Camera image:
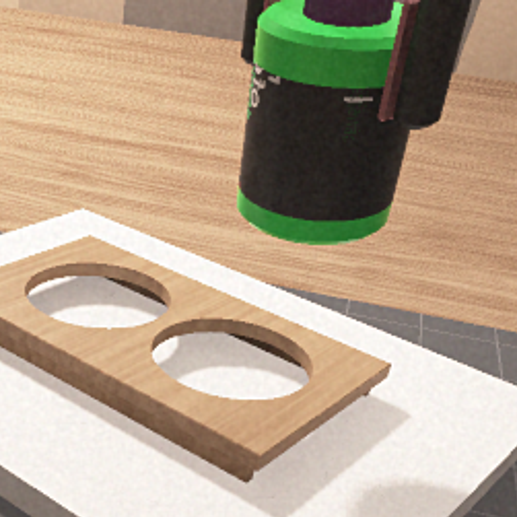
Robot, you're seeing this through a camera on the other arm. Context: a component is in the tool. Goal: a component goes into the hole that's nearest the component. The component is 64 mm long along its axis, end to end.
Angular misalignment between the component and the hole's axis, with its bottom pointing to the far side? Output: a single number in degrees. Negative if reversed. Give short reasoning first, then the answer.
If it were straight, the component would be seen about 71° from end-on
It's seen about 66° from end-on
Its tail end leans 71 - 66 = 5° to the near side, so its bottom points to the far side
Final answer: 5

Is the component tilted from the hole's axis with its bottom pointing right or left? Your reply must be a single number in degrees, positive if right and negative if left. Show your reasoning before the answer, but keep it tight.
Bottom at [310, 213]
50 mm back along its center line: [345, 23]
If it were straight, that would be at [355, 20]
The difference has a component of 10.4 px left
At about 4.03 px/mm, that's 10.4 / 4.03 = 2.6 mm
Its tail end leans asin(2.6 / 50) = 3° that way, so its bottom points right
Final answer: 3

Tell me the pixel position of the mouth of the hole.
[231, 356]

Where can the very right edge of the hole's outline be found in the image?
[312, 371]

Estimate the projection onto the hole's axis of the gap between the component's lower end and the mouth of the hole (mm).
48.8 mm

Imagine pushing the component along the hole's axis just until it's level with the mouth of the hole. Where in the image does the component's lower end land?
[275, 360]

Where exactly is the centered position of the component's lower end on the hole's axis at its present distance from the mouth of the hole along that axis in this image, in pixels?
[260, 208]
